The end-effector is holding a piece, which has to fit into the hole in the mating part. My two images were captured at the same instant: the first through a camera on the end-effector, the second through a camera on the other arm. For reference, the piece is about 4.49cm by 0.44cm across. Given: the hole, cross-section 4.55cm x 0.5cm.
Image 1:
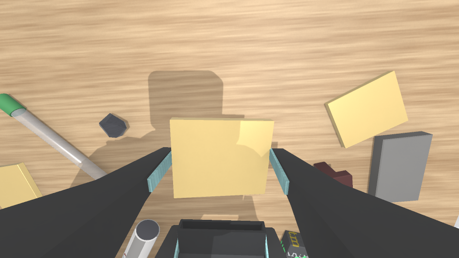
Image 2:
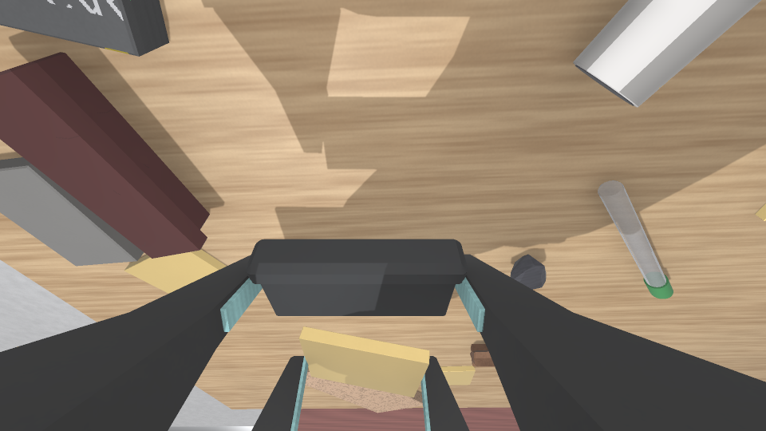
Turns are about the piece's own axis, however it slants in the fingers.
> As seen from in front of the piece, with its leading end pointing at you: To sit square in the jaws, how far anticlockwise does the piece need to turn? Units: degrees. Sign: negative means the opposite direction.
10
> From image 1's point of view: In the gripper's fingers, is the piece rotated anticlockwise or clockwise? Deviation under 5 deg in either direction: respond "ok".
anticlockwise
